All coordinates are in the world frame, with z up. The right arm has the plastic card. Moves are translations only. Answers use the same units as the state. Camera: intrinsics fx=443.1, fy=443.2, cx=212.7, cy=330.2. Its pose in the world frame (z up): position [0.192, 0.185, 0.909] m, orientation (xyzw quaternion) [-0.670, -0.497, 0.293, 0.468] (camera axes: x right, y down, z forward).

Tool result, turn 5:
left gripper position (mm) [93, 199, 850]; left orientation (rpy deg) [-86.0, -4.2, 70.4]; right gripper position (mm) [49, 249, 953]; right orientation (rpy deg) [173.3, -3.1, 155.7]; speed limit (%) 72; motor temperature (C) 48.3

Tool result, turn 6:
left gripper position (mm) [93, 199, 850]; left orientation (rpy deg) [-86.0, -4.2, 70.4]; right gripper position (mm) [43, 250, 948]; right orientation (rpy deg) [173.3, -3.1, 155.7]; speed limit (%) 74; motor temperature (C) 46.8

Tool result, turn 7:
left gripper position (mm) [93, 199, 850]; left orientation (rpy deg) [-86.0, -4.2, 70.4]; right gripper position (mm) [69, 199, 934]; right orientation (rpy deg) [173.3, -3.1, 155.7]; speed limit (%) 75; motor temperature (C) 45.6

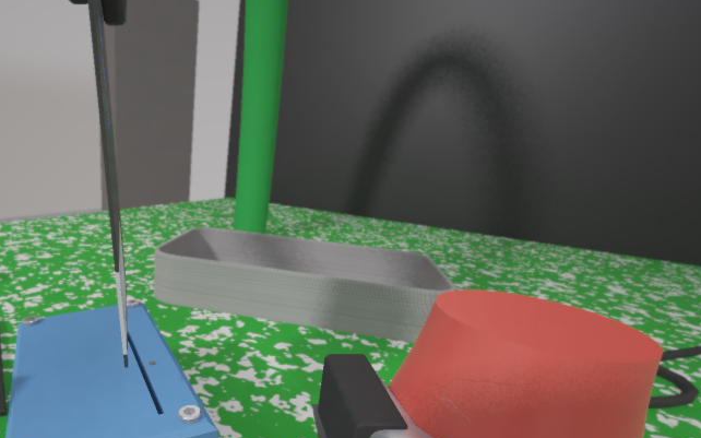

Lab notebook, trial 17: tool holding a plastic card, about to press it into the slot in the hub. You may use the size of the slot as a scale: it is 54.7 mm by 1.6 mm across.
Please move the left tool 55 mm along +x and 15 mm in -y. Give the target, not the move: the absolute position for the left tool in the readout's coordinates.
[148, 184, 850]
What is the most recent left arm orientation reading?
[-86.0, -4.2, 70.4]
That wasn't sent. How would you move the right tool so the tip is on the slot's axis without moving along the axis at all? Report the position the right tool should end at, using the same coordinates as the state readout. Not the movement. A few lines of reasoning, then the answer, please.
Now at [69, 199, 934]
Move by [3, 2, 0]
x: 69 + 3 = 72
y: 199 + 2 = 201
z: 934 + 0 = 934
=> [72, 201, 934]
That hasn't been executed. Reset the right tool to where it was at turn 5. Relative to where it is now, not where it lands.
[-20, 50, 19]
